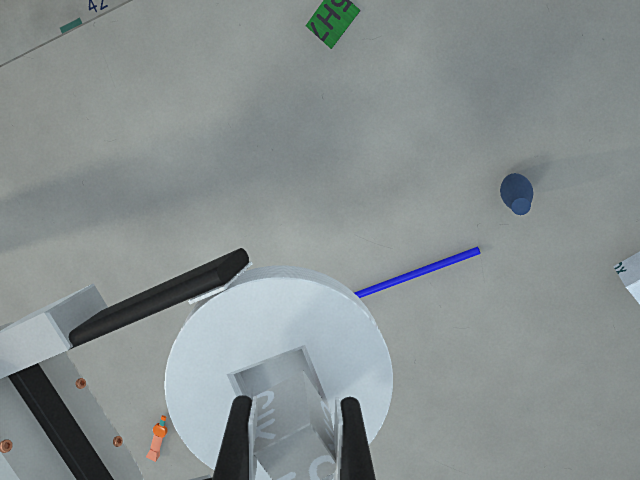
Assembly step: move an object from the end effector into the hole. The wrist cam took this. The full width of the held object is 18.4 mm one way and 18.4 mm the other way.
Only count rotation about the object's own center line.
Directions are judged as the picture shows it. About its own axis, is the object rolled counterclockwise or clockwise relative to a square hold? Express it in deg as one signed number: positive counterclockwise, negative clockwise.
31

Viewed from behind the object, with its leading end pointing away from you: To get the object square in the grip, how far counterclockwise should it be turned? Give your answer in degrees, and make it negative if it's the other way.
-31
